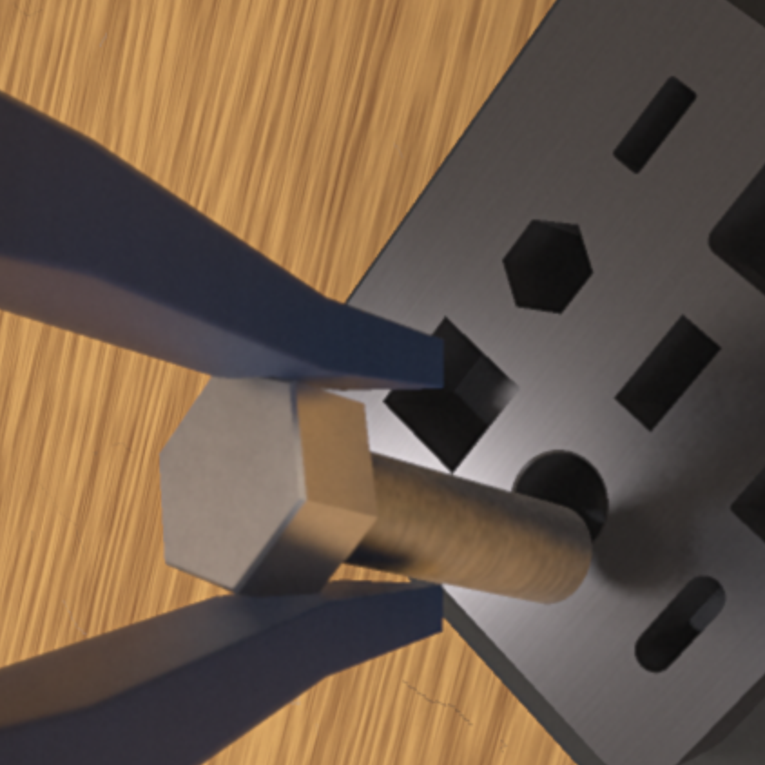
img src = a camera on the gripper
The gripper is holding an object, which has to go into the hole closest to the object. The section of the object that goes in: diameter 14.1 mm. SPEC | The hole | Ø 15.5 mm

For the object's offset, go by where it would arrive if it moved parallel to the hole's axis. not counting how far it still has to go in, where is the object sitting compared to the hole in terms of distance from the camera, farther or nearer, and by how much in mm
nearer, 3.8 mm
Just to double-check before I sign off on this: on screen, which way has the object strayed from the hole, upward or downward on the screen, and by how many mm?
Downward, 7.3 mm
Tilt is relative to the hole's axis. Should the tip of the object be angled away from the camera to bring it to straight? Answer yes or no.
yes
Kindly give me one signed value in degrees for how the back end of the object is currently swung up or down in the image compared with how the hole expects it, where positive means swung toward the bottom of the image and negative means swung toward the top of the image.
-12°
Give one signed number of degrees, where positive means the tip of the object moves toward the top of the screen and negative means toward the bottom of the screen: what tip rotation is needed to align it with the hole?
12
